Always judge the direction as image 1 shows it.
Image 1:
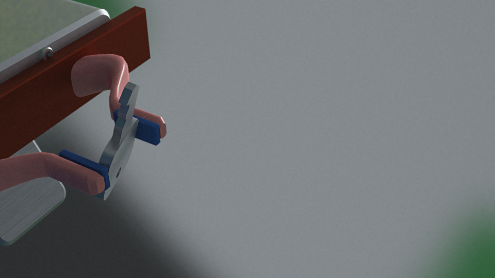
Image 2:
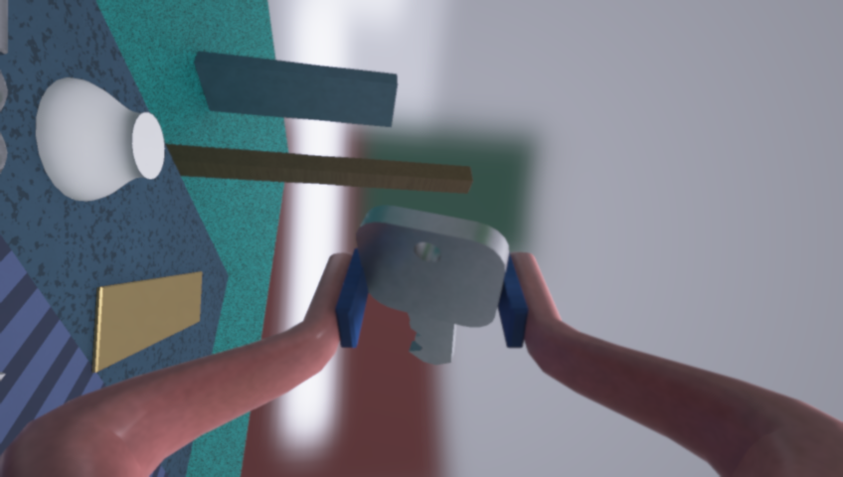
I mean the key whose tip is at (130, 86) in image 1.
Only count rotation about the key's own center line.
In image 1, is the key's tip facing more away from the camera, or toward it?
toward

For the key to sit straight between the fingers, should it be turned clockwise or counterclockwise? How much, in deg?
clockwise, 16 degrees
